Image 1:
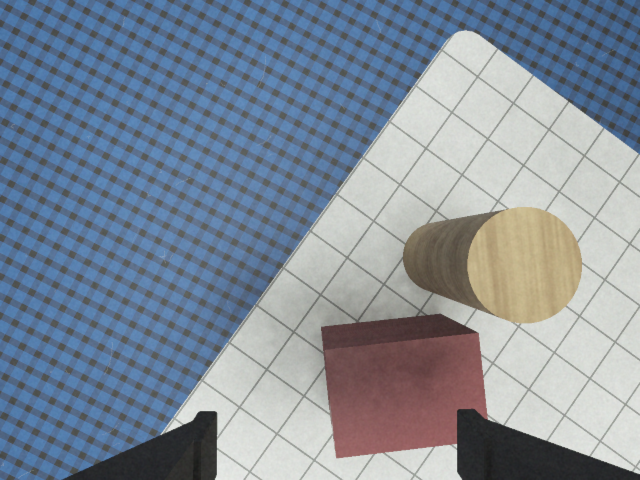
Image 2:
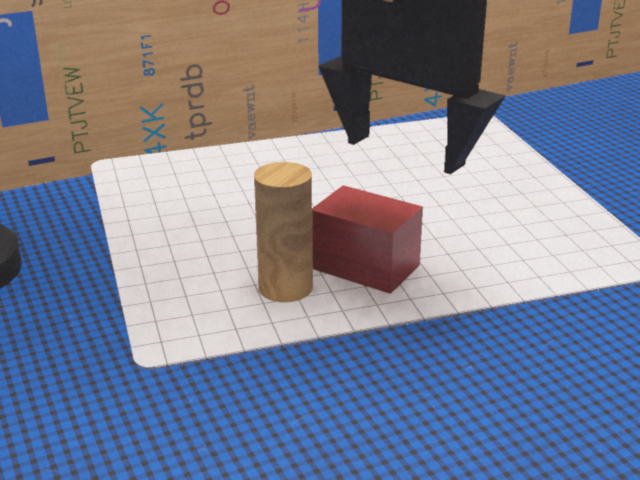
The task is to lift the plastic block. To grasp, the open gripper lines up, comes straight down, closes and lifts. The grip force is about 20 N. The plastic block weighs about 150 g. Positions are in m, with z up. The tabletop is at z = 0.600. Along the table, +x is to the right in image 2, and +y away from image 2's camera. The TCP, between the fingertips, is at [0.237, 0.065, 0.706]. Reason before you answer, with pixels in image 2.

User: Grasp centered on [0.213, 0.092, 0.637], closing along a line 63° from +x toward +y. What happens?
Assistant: Open fingertips: [344, 245] and [386, 203]
Their height above the table: 0.037 m
Way in: clear.
The fingers overlap it by 0.013 m from their tips.
Width at the pads: 0.048 m
Once gripped, the pads press on it head-on.
Weight: about 150 g
Center of mass: [366, 237], 0.001 m horizontally from the middle of where it's gripped
The pads can hold that.
Answer: It's held firmly, and lifts cleanly.
